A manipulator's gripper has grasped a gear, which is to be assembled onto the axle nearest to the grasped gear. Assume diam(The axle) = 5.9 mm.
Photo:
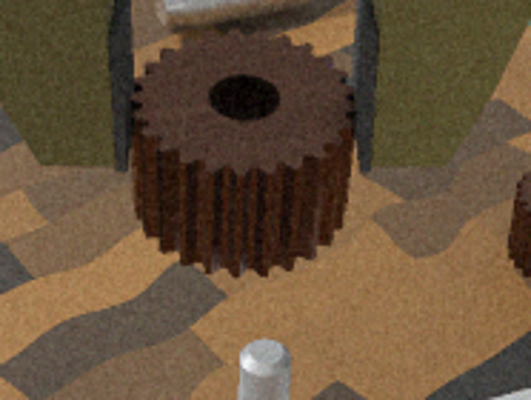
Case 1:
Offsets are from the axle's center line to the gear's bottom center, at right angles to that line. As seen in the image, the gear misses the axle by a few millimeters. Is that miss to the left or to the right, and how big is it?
To the left, 3.3 mm
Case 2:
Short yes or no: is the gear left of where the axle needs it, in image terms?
Yes
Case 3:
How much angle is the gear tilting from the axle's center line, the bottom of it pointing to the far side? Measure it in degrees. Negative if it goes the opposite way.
7
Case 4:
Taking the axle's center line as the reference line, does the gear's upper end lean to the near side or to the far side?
Near side
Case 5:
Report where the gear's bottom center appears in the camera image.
[240, 199]
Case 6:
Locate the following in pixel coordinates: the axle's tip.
[266, 351]
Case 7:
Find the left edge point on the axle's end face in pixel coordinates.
[248, 350]
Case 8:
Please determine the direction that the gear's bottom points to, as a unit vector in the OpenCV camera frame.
[-0.03, 0.77, 0.64]
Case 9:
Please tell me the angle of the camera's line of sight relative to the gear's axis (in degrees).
46 degrees
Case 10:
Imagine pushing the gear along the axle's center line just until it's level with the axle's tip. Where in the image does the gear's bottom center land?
[236, 345]
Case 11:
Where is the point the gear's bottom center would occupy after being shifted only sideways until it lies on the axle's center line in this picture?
[271, 204]
